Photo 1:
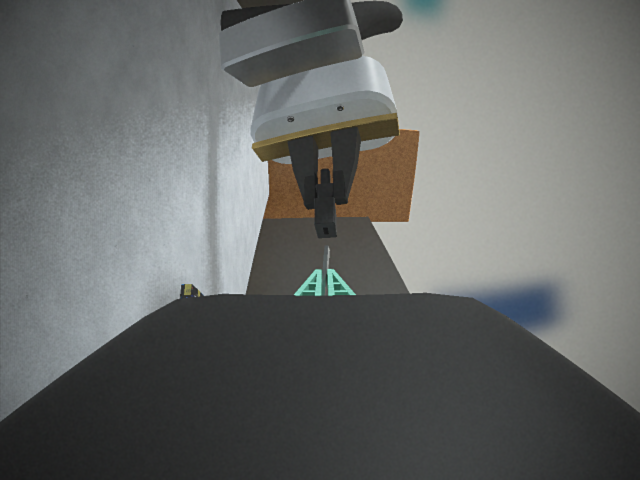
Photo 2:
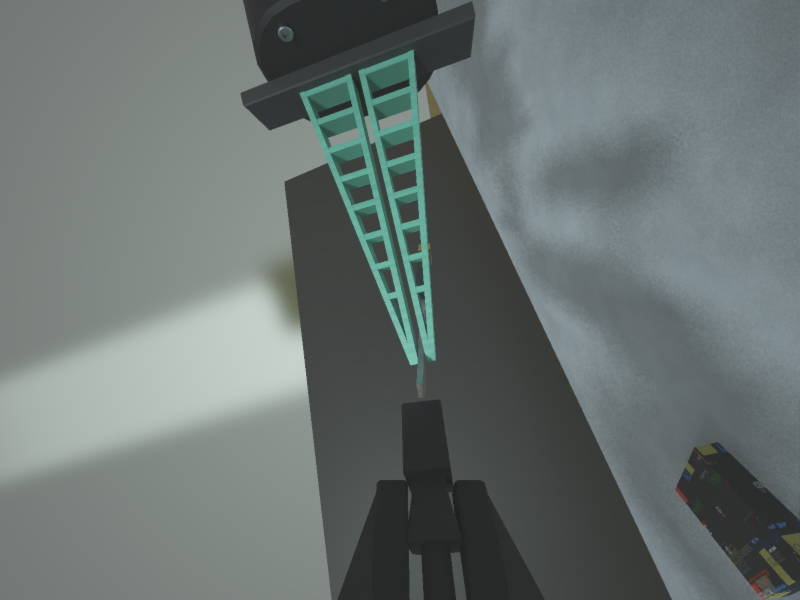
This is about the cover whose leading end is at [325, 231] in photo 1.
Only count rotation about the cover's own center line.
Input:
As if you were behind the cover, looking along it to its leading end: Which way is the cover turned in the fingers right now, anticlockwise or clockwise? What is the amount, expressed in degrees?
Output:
9.4° anticlockwise
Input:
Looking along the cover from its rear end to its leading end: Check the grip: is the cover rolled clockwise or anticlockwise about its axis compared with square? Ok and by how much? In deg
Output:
9.4° anticlockwise
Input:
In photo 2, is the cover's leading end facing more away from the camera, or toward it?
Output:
away
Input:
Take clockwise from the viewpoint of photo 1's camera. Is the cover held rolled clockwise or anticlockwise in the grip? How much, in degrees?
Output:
9.4° clockwise
